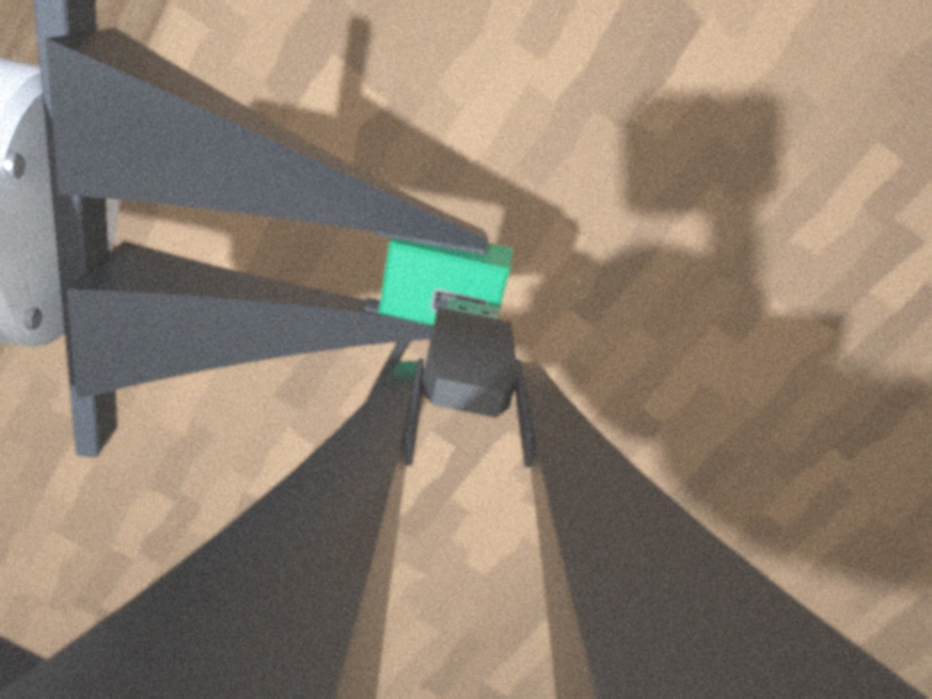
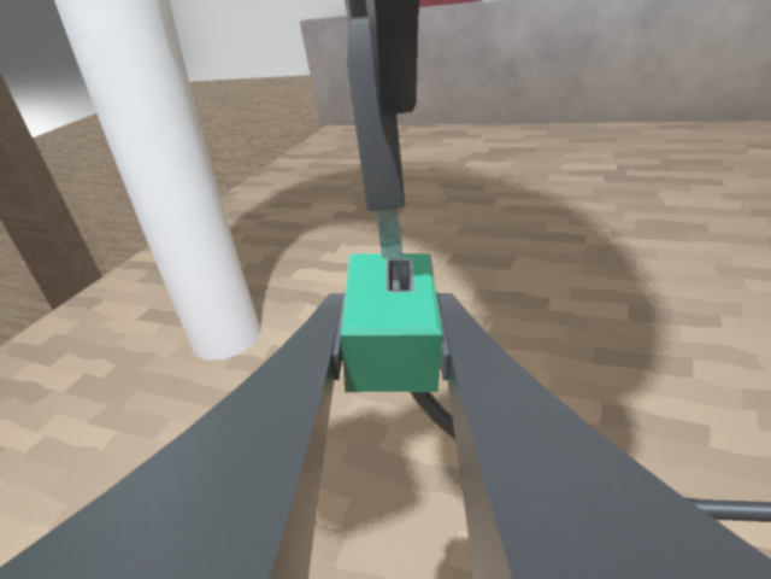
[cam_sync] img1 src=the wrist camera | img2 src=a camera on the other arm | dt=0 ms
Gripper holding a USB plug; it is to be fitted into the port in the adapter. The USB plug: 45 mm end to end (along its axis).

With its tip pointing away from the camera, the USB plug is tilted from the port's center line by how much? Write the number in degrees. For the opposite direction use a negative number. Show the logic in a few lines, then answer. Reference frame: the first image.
If it were straight, the USB plug would be seen about 25° from end-on
It's seen about 20° from end-on
Its tail end leans 25 - 20 = 5° closer to the camera, so its tip points farther from the camera
Final answer: 5

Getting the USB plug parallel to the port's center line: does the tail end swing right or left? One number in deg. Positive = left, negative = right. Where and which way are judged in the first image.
3

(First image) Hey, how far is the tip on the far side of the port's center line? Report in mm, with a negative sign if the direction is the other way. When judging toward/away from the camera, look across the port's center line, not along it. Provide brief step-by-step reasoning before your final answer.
The first image: tip at (472, 311), port at (459, 305)
The second image: tip at (392, 245), port at (399, 274)
Let g be the gap along the axis, d the offset away from the first image's camera, and s the offset to the right in the first image
s ≈ 3.5 mm
In the first image it looks 0.6 mm out along the axis: 0.42 g + 0.91 d - 0.02 s = 0.6
In the second image it looks 6.3 mm out along the axis: 0.84 g + 0.01 d + 0.55 s = 6.3
Solving: g = 5.2 mm, d = -1.7 mm
Final answer: -1.7

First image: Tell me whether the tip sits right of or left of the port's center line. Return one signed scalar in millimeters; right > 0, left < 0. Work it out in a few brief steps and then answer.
Tip at (472, 311), port at (459, 305)
Gap along the axis ≈ 5.3 mm
Pushed straight in, it lands at (474, 302)
Its miss has a component of 14.1 px right
Scale that way ≈ 4.07 px/mm
Offset = 14.1 / 4.07 = 3.5 mm
Final answer: 3.5

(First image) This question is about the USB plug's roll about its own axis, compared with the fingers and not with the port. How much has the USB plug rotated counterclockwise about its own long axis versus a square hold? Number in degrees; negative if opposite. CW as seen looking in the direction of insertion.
-11
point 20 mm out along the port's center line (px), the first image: (448, 342)
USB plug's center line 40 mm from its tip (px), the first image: (468, 385)
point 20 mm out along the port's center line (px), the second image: (401, 190)
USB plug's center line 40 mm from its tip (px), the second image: (369, 50)
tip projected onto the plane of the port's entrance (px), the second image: (391, 266)
